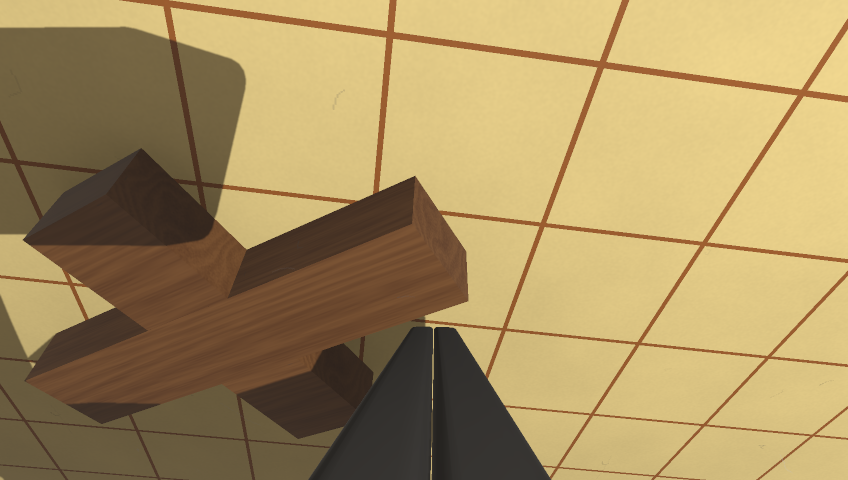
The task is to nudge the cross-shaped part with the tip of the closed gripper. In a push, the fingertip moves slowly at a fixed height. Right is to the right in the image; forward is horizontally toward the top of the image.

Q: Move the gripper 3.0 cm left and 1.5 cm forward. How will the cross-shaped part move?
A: It slides, and turns counterclockwise by about 25° (seen from above).

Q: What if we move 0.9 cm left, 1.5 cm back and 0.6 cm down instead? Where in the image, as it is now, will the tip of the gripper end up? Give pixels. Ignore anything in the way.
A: [397, 351]
